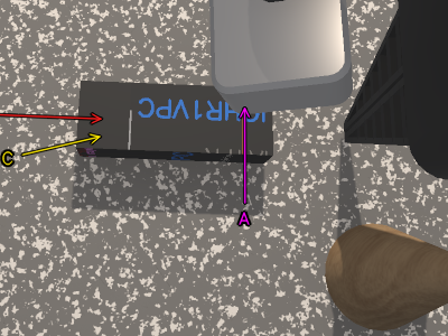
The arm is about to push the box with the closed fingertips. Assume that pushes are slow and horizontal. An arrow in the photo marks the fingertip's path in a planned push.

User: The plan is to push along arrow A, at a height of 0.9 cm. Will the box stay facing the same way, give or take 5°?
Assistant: No.
